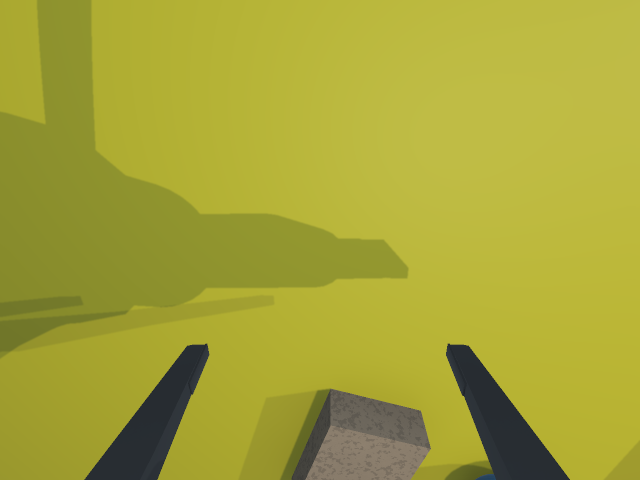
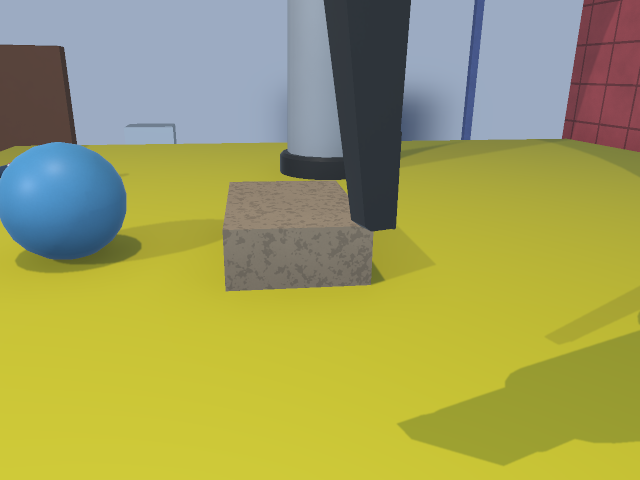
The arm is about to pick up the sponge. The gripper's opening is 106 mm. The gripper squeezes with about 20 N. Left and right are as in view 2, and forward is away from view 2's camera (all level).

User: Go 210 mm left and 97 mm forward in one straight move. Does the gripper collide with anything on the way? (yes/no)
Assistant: no
